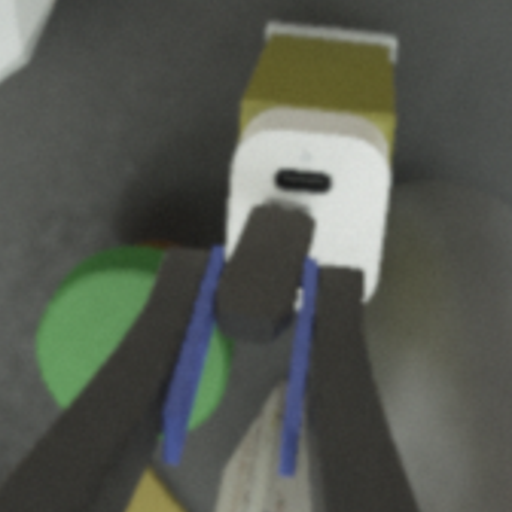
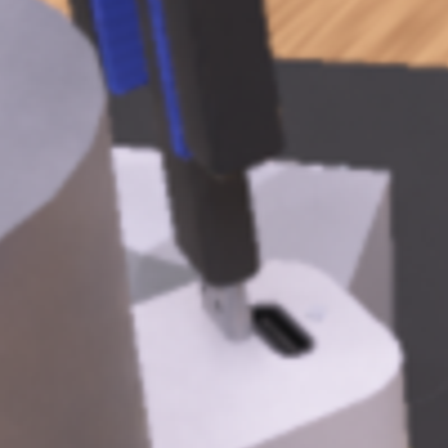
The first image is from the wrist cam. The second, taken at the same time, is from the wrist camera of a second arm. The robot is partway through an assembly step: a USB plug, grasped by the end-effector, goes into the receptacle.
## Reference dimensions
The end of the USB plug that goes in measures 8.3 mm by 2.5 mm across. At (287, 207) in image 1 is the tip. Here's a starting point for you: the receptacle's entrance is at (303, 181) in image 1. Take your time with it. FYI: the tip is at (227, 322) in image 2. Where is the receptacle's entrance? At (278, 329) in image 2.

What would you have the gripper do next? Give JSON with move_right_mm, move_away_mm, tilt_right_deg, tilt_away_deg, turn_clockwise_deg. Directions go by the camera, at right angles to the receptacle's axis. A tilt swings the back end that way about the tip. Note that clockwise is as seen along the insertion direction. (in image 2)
{"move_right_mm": 4.6, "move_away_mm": -0.1, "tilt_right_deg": 1, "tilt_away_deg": -3, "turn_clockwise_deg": -6}
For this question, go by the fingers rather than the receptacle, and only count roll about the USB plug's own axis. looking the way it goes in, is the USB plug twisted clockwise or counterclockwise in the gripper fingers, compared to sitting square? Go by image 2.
clockwise
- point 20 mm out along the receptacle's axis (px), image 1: (294, 228)
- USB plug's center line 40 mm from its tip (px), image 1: (249, 318)
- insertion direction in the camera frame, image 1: [0.01, -0.41, 0.91]
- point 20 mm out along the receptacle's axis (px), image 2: (258, 148)
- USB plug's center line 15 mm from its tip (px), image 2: (207, 183)
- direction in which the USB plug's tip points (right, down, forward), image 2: [0.05, 0.84, 0.54]
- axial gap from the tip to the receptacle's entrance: 1 mm
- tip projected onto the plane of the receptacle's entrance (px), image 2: (229, 335)
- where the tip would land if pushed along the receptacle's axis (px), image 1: (288, 203)
